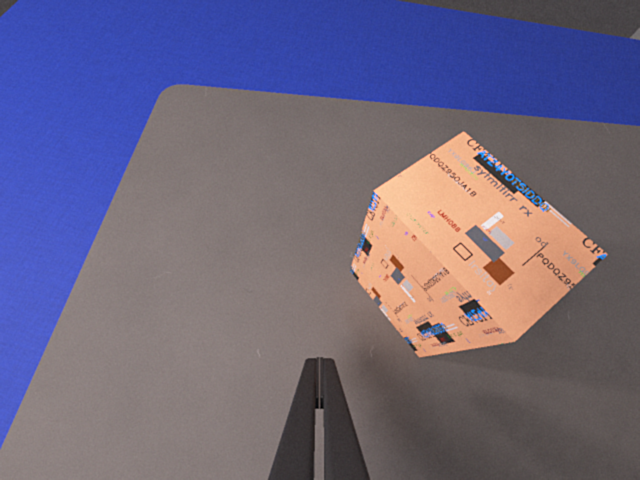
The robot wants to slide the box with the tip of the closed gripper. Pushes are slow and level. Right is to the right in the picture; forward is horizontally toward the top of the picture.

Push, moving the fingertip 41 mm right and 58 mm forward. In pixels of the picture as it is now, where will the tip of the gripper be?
[399, 244]

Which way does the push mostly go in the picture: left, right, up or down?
up

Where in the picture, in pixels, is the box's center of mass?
[437, 265]

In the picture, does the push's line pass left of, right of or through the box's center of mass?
Left of it

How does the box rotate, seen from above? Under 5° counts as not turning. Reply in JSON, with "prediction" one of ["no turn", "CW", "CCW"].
{"prediction": "CW"}

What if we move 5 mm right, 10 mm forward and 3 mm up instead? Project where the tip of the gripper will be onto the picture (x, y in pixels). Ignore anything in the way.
[330, 337]
